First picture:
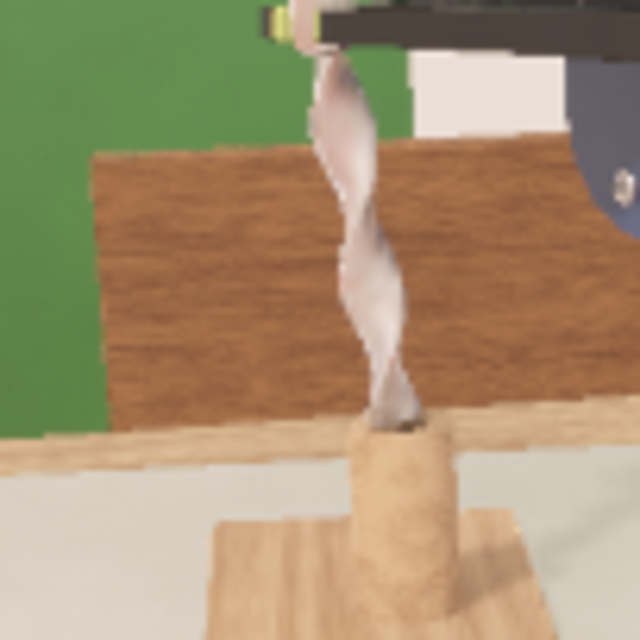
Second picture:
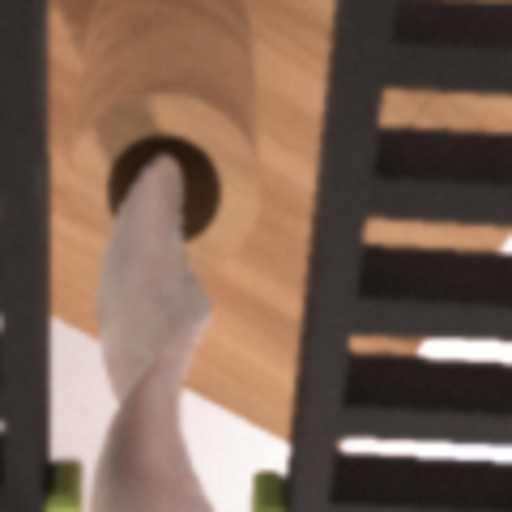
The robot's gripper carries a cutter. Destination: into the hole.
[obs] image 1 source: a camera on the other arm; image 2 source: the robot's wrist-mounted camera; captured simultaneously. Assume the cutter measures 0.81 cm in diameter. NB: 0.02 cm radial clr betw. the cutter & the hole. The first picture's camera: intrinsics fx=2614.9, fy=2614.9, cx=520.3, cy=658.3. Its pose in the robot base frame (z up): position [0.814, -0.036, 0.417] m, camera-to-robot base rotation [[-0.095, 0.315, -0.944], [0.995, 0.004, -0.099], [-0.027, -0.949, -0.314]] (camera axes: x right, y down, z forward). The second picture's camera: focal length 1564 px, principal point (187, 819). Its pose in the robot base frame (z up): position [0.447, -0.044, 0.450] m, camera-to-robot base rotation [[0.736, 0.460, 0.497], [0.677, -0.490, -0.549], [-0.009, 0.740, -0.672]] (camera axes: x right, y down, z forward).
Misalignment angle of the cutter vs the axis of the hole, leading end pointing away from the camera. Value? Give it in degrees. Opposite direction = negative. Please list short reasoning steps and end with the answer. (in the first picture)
If it were straight, the cutter would be seen about 77° from end-on
It's seen about 71° from end-on
Its back end leans 77 - 71 = 6° nearer to the camera, so its leading end points further from the camera
=> 6

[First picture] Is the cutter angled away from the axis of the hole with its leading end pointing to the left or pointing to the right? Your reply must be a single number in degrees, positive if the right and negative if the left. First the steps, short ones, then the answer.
Leading end at (394, 419)
30 mm back along its center line: (355, 197)
If it were straight, that would be at (384, 189)
The difference has a component of 29.4 px to the left
At about 7.86 px/mm, that's 29.4 / 7.86 = 3.7 mm
Its back end leans asin(3.7 / 30) = 7° that way, so its leading end points to the right
=> 7
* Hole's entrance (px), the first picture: (400, 424)
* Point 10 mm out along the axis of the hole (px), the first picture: (397, 350)
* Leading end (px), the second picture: (155, 204)
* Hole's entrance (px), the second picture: (163, 192)
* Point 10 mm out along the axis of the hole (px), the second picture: (161, 260)
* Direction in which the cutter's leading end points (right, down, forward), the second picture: [-0.01, -0.84, 0.54]
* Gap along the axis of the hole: 0.8 mm
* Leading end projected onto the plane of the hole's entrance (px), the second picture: (155, 199)
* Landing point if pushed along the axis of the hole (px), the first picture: (394, 424)

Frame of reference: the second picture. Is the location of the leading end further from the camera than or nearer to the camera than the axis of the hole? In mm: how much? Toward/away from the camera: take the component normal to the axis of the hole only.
0.6 mm further
